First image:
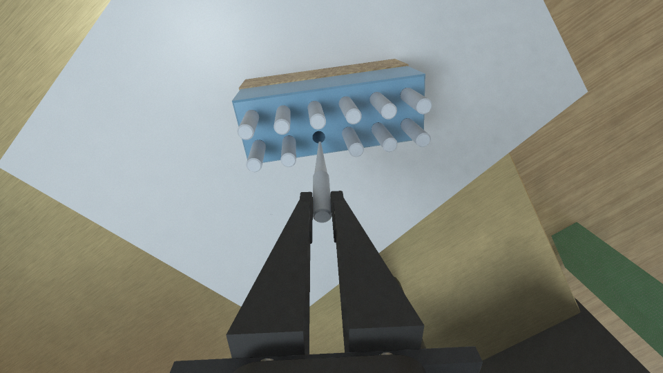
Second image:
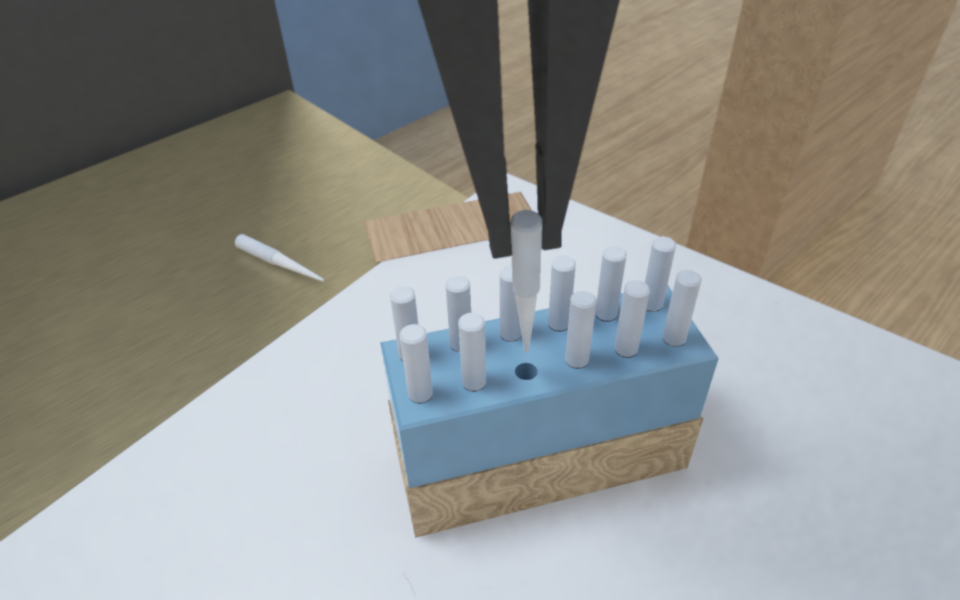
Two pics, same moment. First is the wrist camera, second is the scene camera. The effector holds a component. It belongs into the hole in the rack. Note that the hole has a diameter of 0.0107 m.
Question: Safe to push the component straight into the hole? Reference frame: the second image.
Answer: No. Tilt the component's rear end 10 deg away from the camera, pivoting on its leading end. Then slide it straight in.
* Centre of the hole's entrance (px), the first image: (318, 137)
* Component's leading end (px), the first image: (319, 142)
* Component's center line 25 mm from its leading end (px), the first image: (320, 159)
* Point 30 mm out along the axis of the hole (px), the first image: (321, 150)
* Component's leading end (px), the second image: (526, 351)
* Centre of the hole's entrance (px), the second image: (526, 371)
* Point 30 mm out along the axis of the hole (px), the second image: (527, 325)
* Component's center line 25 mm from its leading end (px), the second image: (526, 319)
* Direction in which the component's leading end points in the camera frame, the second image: [0.05, 0.60, 0.80]
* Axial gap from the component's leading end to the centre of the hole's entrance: 13 mm
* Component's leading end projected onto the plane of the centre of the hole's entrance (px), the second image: (525, 370)
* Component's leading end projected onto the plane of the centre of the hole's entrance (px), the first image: (318, 136)
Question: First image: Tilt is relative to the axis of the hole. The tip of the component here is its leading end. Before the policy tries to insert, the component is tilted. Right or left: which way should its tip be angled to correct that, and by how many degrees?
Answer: Left, 5 degrees
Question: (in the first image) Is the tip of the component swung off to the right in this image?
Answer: Yes.
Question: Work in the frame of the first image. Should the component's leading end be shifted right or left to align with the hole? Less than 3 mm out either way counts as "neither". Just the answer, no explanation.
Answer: neither
